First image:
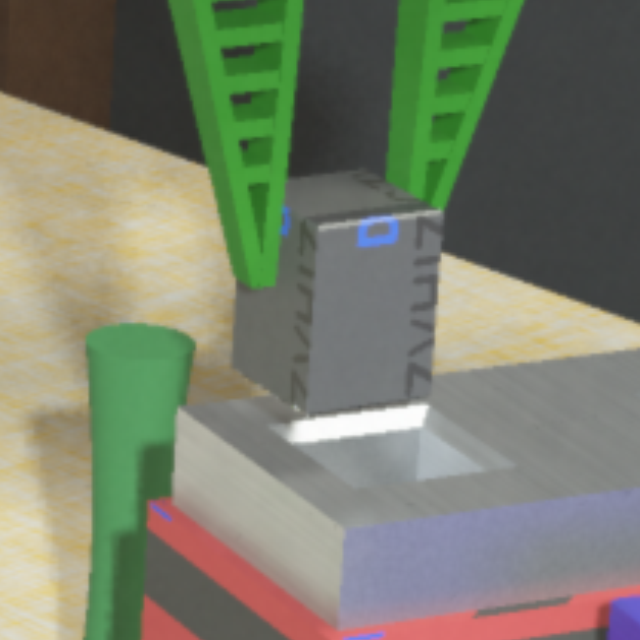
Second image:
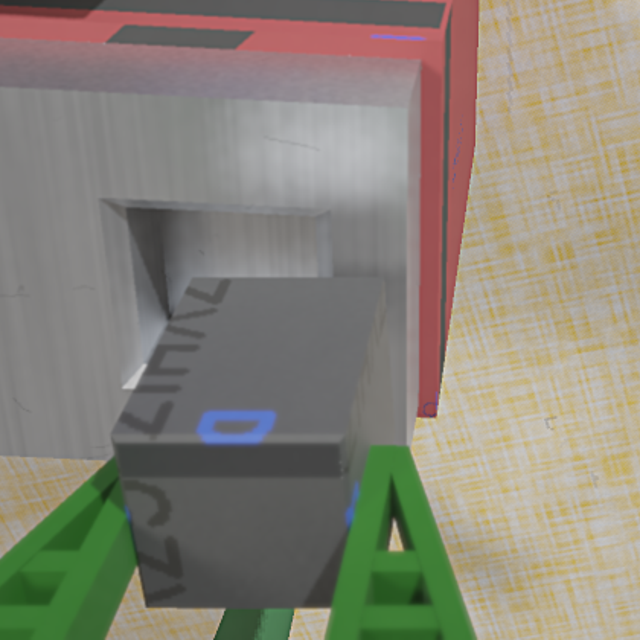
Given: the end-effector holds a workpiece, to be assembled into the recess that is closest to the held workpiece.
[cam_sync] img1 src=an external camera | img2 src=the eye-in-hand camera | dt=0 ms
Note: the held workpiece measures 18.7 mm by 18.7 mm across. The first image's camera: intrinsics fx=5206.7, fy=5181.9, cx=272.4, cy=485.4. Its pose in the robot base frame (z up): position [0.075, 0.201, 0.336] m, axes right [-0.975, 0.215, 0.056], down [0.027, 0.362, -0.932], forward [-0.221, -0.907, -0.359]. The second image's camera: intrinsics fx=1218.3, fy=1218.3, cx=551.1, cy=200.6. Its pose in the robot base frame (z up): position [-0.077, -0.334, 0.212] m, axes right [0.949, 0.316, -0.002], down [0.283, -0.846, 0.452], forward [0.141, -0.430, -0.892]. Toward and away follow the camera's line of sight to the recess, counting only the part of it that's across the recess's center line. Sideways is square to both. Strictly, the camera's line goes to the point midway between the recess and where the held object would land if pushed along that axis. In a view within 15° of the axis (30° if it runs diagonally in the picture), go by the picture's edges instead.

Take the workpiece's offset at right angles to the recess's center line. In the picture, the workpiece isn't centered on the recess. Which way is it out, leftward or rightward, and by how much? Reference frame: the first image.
Leftward, 8.5 mm
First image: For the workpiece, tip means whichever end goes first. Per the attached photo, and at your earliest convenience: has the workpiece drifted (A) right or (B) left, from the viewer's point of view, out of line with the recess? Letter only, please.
B
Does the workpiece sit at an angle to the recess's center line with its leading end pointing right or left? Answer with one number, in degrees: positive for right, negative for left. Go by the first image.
0
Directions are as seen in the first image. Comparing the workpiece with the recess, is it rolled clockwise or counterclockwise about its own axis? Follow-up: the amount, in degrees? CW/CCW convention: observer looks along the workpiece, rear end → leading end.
counterclockwise, 3 degrees
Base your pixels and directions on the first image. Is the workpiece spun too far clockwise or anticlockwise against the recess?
anticlockwise
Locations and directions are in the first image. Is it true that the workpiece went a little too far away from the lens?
No
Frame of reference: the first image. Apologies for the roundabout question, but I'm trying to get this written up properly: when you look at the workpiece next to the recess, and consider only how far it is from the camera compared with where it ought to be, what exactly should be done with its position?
Move it farther from the camera
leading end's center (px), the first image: x=330, y=384
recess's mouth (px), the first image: x=392, y=446
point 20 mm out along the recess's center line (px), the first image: x=402, y=301
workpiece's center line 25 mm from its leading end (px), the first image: x=342, y=200
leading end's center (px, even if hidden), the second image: x=298, y=354
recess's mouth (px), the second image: x=222, y=302
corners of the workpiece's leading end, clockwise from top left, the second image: x=199, y=279, x=380, y=279, x=390, y=425, x=221, y=425
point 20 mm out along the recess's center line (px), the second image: x=170, y=414
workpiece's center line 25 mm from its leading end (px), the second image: x=241, y=525
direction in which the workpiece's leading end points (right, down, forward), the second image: [0.00, -0.45, 0.89]
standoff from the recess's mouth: 9.9 mm
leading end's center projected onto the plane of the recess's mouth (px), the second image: x=315, y=303
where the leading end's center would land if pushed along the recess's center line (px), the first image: x=325, y=456
